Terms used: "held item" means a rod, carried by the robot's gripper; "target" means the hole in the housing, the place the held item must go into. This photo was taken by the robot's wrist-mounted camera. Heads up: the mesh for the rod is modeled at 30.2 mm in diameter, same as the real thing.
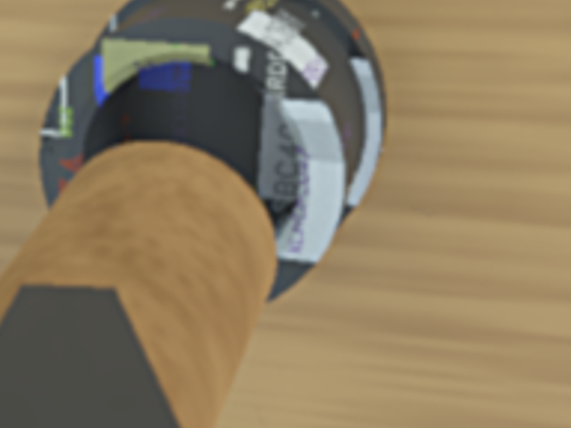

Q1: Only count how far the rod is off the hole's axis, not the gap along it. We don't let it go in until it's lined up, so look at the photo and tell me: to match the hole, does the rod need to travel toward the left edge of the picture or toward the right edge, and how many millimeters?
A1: Toward the left edge, 1.4 mm

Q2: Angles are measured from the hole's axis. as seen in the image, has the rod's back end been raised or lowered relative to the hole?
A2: it's been lowered.

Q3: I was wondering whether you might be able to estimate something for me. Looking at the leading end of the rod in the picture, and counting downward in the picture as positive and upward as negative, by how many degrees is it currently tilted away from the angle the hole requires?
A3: -5°

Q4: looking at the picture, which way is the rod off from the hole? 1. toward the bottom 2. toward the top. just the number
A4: 1
